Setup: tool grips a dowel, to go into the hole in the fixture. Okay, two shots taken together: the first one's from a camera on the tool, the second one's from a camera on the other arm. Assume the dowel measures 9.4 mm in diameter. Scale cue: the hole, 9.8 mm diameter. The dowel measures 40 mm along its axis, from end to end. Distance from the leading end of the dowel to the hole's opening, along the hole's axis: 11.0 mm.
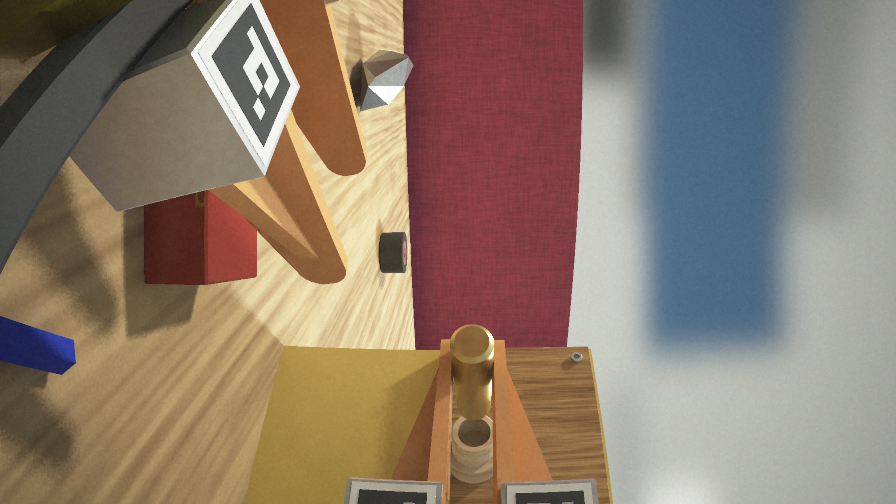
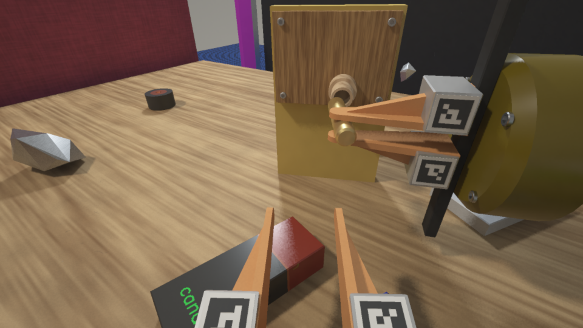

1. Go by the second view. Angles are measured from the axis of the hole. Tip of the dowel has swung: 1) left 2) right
1
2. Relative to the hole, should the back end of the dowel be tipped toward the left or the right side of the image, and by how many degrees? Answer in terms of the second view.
Toward the left side, 9 degrees
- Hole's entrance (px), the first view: (474, 432)
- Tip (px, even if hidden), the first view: (473, 405)
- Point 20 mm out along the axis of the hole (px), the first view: (474, 399)
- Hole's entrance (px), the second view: (341, 98)
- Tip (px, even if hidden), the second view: (335, 104)
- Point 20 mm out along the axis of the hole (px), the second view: (340, 110)
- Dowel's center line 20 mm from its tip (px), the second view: (340, 119)
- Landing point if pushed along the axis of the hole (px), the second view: (336, 98)
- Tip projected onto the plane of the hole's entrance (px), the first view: (473, 423)
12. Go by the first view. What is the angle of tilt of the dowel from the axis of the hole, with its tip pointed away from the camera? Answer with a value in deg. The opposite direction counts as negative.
+9
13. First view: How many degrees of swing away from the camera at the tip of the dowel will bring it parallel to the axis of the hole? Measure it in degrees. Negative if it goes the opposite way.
-9
